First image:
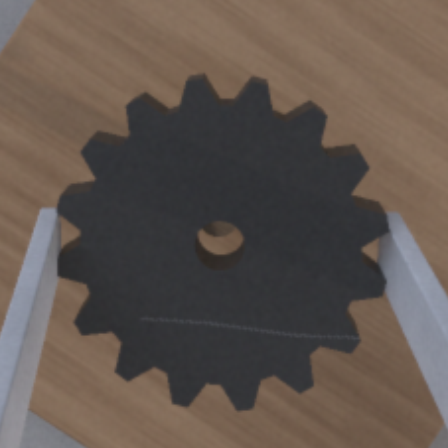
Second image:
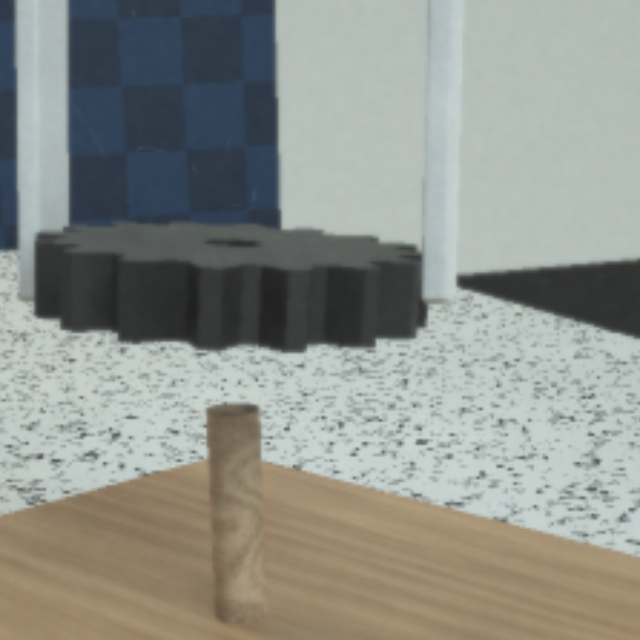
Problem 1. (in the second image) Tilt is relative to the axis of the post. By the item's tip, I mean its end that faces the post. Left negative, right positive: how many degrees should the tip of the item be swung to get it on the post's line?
4°
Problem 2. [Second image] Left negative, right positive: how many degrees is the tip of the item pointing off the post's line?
-4°
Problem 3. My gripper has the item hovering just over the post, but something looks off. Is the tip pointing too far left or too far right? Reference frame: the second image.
Too far left.
